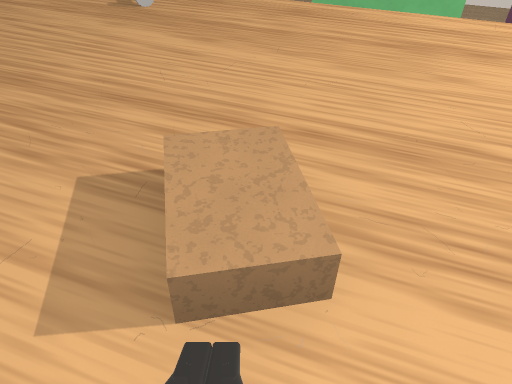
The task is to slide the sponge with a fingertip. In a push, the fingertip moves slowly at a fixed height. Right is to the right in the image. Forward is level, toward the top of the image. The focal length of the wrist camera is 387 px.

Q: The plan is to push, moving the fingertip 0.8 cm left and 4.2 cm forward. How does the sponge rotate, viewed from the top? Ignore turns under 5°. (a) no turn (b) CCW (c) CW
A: c

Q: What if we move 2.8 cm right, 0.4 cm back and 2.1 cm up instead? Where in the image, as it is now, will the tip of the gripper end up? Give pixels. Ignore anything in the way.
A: (321, 343)

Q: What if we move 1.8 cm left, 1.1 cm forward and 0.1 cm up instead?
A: (157, 332)
